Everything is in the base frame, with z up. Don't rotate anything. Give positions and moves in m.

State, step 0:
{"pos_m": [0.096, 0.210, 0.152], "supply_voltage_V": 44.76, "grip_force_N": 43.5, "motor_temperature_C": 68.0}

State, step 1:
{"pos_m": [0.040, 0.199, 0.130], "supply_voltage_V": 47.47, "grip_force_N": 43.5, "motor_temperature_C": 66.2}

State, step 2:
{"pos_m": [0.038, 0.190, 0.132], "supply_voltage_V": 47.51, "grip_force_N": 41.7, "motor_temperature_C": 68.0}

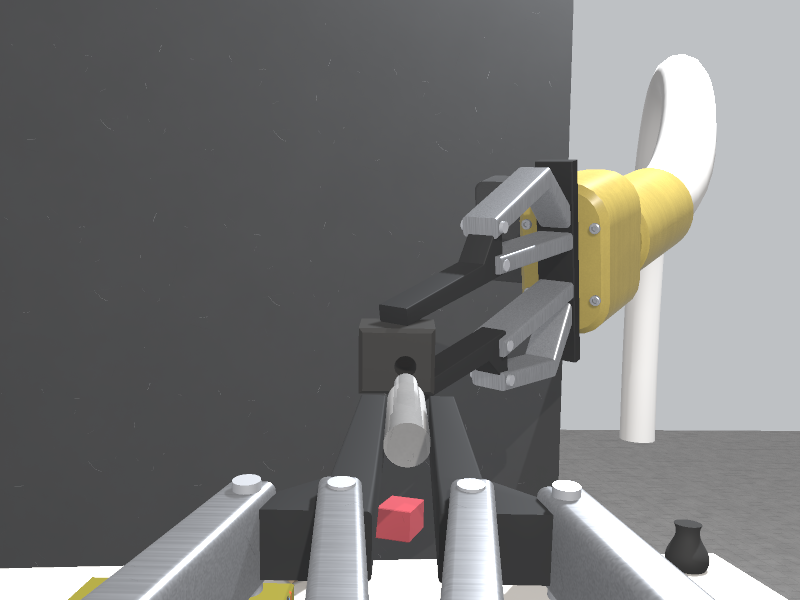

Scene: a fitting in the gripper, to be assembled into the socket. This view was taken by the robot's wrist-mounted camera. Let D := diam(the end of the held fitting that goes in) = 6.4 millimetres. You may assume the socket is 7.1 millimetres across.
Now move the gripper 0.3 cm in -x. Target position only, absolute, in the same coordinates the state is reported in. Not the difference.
[0.035, 0.190, 0.132]
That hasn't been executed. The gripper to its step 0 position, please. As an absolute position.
[0.096, 0.210, 0.152]
